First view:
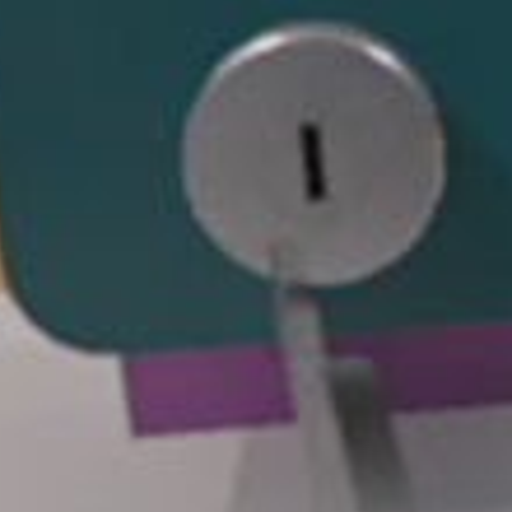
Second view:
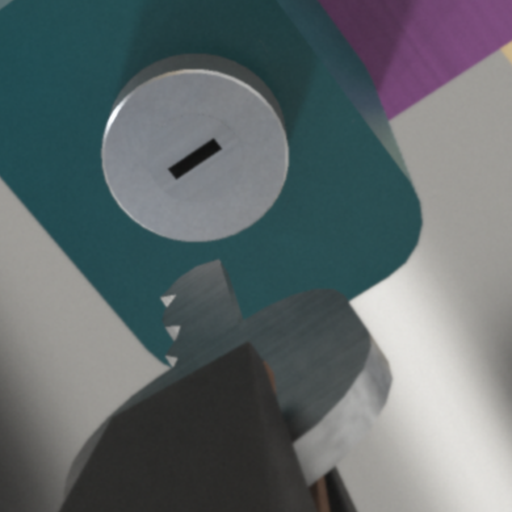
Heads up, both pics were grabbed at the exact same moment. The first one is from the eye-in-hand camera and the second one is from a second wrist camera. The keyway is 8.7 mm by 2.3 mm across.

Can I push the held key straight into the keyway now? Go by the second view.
Not yet. Tilt the held key's rear end 4° to the left and 15° away from the viewer, pivoting on its tip. Turn it 4° anticlockwise, as seen from its rear end. Shift the held key 0.8 mm to the left and 0.9 mm toward the viewer. Then slide it straight in.
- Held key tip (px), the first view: (283, 263)
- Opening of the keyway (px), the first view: (313, 162)
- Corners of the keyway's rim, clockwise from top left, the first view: (298, 124), (319, 122), (327, 200), (307, 202)
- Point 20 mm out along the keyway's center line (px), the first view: (304, 215)
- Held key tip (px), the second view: (192, 279)
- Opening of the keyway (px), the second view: (194, 158)
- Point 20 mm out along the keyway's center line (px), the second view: (190, 219)
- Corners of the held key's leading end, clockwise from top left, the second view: (178, 278), (196, 266), (205, 280), (187, 291)
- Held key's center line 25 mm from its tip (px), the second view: (205, 348)
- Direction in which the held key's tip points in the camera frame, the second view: [-0.06, -0.03, 1.00]
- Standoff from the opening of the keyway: 33.6 mm
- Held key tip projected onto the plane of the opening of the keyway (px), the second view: (199, 164)
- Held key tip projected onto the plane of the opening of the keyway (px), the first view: (302, 164)
